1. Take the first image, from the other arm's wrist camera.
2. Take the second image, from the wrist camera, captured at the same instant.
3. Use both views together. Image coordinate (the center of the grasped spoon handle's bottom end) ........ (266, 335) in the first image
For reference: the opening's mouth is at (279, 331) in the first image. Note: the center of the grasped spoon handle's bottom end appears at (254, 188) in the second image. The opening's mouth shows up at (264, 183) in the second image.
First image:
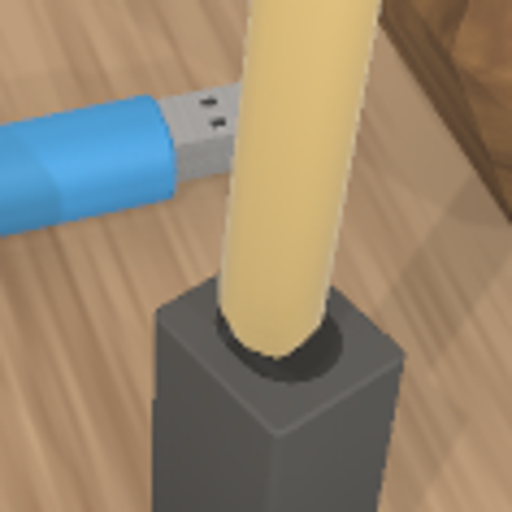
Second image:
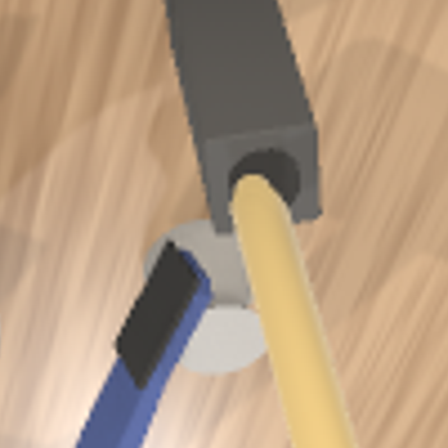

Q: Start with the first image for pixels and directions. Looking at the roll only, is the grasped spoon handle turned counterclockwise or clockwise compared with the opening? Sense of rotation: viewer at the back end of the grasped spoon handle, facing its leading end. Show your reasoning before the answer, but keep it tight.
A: Across its leading end, its midline runs from (237, 322) to (294, 347)
Matched to the opening, that would run from (246, 315) to (286, 355)
So it's rolled about 24° counterclockwise
Answer: Counterclockwise

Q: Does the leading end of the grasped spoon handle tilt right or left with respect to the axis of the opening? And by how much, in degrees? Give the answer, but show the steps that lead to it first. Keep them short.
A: Leading end at (266, 335)
30 mm back along its center line: (304, 69)
If it were straight, that would be at (289, 63)
The difference has a component of 15.4 px right
At about 13.99 px/mm, that's 15.4 / 13.99 = 1.1 mm
Its back end leans asin(1.1 / 30) = 2° that way, so its leading end points left
Answer: Left, 2°

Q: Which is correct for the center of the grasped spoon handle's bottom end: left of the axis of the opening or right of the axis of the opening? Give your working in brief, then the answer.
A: Leading end at (266, 335), opening at (279, 331)
Gap along the axis ≈ 0.7 mm
Pushed straight in, it lands at (265, 340)
Its miss has a component of 12.7 px left
Scale that way ≈ 11.81 px/mm
Offset = 12.7 / 11.81 = 1.1 mm
Answer: Left
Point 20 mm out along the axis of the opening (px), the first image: (295, 161)
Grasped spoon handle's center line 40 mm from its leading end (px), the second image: (321, 433)
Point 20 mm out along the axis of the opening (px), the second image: (294, 293)
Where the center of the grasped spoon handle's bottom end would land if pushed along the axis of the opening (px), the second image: (253, 185)
